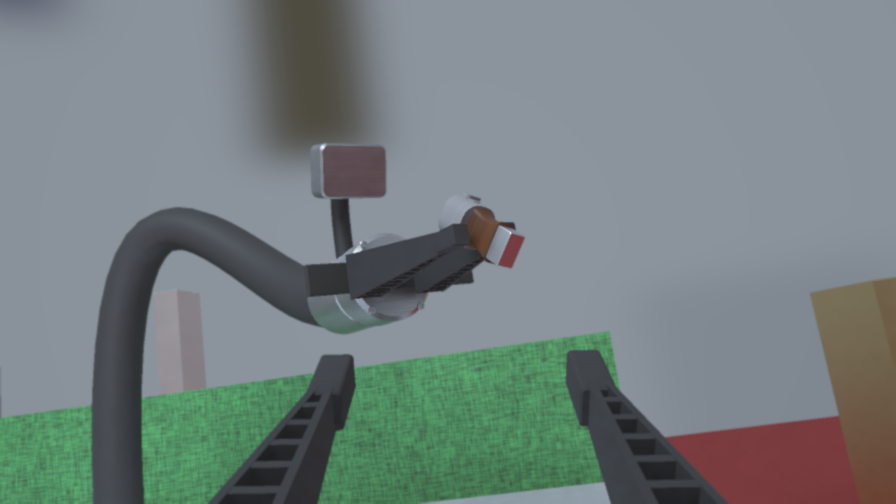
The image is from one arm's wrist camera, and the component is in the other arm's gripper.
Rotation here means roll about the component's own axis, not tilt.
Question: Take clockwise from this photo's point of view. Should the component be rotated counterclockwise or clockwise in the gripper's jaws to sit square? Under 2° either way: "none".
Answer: counterclockwise
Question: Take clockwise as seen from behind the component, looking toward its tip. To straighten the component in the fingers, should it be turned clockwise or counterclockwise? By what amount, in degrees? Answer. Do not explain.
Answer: 15° clockwise
